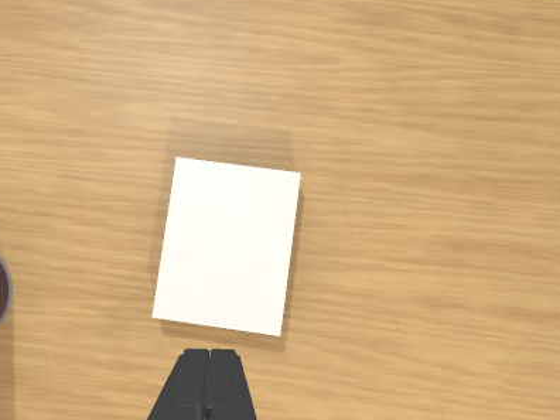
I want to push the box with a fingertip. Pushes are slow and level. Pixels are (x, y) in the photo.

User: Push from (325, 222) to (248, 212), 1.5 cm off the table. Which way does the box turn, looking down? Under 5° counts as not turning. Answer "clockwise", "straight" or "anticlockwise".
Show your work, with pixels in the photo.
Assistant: In the photo, it goes mostly left.
The center of mass is at (227, 245).
The push's line passes above the center of mass.
Pushing left, above the center of mass, turns it counterclockwise.
Answer: anticlockwise
